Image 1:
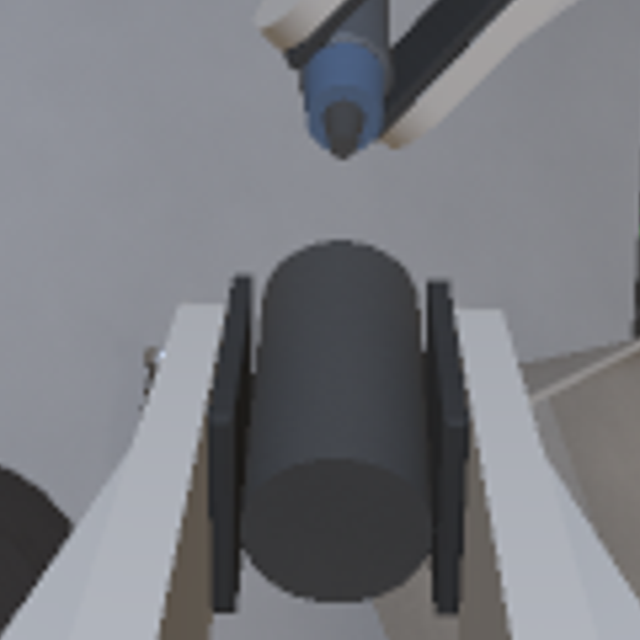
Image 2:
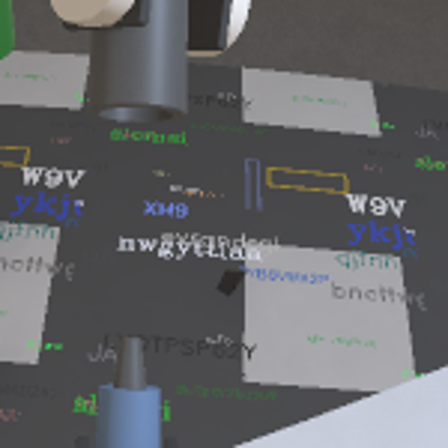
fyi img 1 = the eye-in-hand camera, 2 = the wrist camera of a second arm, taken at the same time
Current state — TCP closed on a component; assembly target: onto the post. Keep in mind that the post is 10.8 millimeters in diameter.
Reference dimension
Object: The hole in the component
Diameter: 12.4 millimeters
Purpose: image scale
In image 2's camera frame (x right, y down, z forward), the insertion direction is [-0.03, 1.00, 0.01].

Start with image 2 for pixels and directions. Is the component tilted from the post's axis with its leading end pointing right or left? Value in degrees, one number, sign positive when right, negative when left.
0
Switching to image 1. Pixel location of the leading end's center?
(340, 307)
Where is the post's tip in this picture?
(343, 147)
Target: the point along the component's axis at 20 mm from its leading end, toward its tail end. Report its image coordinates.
(338, 422)
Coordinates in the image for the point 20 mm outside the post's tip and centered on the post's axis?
(341, 227)
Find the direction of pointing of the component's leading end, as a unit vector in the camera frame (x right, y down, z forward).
[-0.01, -0.40, 0.92]
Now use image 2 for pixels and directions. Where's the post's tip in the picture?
(130, 338)
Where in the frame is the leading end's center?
(136, 114)
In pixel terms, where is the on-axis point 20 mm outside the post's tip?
(134, 214)
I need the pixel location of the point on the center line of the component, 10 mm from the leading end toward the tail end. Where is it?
(138, 56)
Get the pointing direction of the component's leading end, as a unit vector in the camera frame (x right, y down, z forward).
[-0.03, 1.00, 0.01]
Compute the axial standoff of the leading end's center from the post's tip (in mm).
36
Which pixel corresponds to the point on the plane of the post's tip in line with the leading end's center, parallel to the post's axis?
(130, 338)
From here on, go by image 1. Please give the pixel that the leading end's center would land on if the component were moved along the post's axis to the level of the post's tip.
(343, 147)
